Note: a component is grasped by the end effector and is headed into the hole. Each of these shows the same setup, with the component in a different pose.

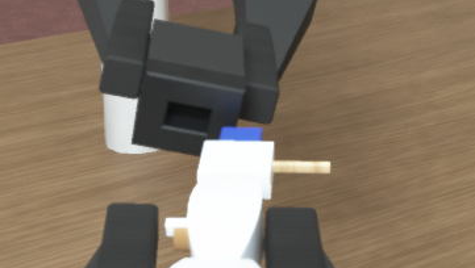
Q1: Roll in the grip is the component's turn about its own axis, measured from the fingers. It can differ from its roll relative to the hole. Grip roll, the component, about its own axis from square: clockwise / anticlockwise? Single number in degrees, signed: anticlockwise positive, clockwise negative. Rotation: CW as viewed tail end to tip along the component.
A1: 6

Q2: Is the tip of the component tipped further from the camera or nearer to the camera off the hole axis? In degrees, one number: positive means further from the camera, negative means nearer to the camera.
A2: -3

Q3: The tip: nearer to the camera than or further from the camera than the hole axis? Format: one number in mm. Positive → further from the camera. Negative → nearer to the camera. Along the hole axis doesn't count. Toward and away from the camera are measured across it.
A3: 1.9
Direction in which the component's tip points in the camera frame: [0.11, -0.39, 0.91]
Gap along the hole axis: 3.3 mm

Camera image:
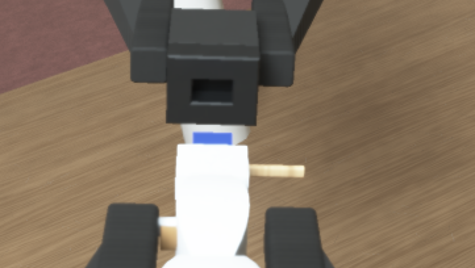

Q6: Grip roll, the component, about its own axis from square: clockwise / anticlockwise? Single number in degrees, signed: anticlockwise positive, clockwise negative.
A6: 0

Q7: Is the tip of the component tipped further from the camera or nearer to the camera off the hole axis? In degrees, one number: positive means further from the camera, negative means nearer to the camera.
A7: 0

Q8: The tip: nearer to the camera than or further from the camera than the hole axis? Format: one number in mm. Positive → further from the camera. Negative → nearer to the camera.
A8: 0.0
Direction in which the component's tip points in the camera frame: [-0.02, -0.35, 0.94]
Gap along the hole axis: 18.8 mm

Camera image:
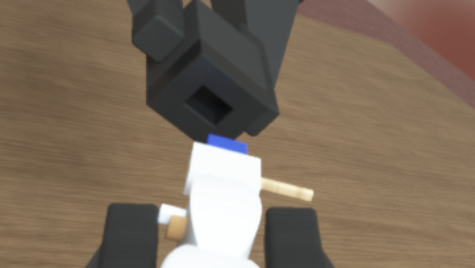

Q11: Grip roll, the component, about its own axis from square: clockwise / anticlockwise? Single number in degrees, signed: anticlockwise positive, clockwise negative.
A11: -13

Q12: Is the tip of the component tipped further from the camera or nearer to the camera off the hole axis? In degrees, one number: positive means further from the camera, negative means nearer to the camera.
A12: 7

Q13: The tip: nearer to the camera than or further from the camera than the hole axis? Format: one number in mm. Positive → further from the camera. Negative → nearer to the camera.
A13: 2.2
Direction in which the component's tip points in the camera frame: [0.04, -0.30, 0.95]
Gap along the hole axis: 10.7 mm
